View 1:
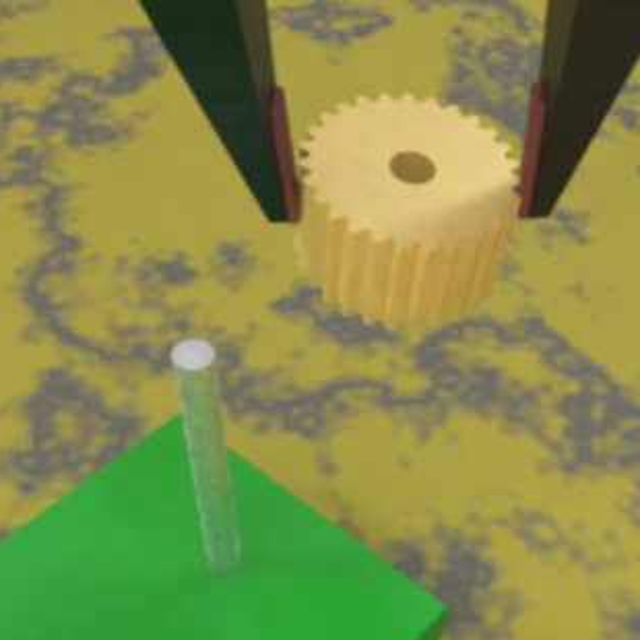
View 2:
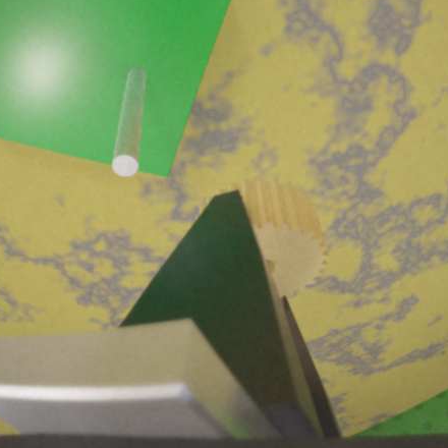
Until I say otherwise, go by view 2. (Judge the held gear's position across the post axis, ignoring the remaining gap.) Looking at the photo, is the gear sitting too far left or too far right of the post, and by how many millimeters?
Too far right, 28.0 mm
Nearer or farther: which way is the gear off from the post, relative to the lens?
Farther
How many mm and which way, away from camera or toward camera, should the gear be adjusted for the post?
18.7 mm toward the camera.
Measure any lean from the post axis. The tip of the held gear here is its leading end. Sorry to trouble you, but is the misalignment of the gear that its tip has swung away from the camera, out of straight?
No
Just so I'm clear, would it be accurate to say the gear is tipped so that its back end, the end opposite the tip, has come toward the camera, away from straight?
No
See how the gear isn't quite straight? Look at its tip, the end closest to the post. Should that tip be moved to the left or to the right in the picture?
Left
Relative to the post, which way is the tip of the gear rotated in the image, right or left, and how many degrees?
Right, 5 degrees
